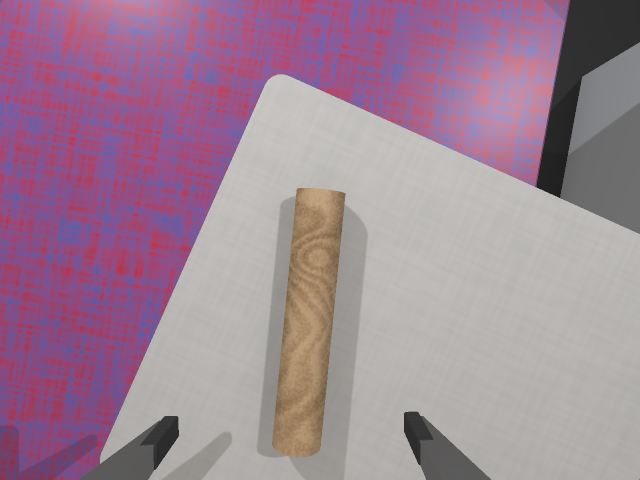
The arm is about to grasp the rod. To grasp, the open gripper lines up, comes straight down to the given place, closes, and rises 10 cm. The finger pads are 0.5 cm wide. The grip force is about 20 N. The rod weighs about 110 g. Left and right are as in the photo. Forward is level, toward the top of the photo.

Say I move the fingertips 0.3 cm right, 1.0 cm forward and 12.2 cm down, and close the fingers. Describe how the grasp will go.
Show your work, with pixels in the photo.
Open fingertips: (244, 328) and (371, 326)
Their height above the table: 4.7 cm
Way in: clear.
Between the pads: nothing. They close 1.1 cm short of it.
Answer: The fingers miss it, and close on air.

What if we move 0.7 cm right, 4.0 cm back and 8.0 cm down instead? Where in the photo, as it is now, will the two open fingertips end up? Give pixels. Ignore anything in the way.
(237, 432) and (385, 429)

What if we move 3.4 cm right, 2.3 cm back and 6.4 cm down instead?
(284, 413) and (443, 410)
